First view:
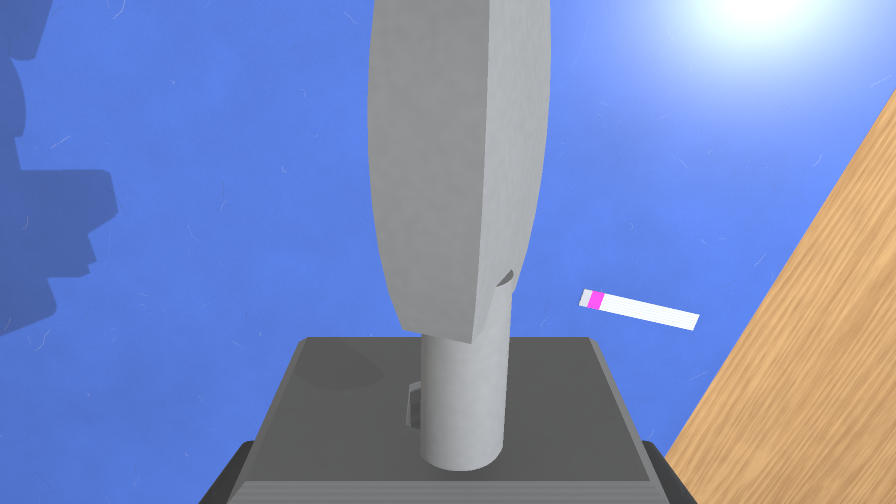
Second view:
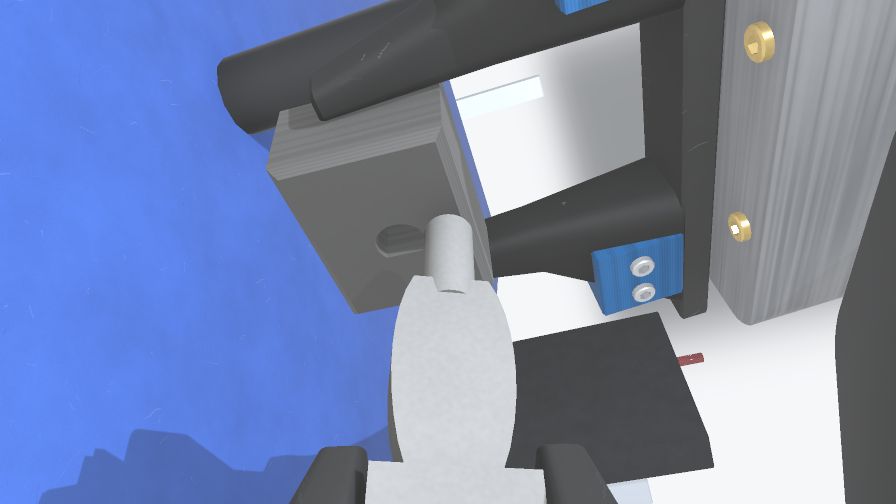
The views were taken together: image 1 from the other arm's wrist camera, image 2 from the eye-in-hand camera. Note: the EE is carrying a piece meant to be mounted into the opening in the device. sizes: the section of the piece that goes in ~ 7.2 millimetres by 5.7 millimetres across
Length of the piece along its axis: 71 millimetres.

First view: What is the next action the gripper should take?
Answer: Twist the piece 22 degrees anticlockwise, as seen from its tail end. Shift the piece 0.2 cm to the left and 0.8 cm further from the camera. Then slide it straight in.

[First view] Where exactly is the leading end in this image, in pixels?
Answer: (458, 443)

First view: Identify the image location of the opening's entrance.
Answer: (434, 403)

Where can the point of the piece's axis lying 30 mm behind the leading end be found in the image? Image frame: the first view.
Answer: (471, 57)

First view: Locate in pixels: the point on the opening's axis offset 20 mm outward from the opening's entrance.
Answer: (432, 200)

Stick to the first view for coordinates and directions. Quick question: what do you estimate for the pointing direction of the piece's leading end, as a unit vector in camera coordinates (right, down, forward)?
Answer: [-0.02, 0.94, 0.33]

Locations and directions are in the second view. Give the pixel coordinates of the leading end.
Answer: (448, 231)

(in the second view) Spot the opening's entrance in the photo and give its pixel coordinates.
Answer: (401, 243)

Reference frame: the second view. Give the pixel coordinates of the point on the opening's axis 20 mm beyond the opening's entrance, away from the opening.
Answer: (400, 347)

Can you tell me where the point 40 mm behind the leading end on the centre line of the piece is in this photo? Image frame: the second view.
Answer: (451, 488)

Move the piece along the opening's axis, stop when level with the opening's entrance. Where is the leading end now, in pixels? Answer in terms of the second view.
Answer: (447, 222)

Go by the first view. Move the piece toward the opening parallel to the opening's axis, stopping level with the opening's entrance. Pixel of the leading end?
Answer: (458, 461)
